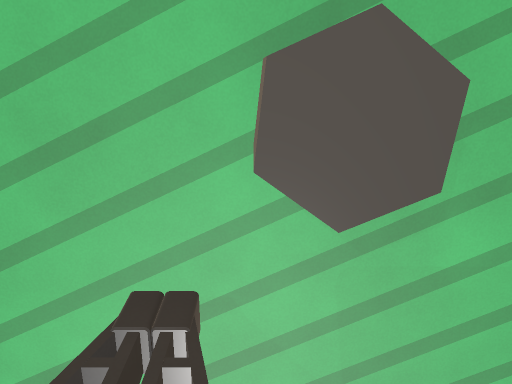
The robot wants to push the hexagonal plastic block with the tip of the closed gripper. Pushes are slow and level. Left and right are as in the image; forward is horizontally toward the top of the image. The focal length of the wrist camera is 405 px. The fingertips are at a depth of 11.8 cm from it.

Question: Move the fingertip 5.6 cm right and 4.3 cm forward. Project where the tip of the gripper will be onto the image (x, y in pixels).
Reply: (368, 169)

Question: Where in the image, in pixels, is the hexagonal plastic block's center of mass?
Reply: (342, 118)

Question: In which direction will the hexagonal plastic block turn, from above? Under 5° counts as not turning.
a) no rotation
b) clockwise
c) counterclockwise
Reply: c
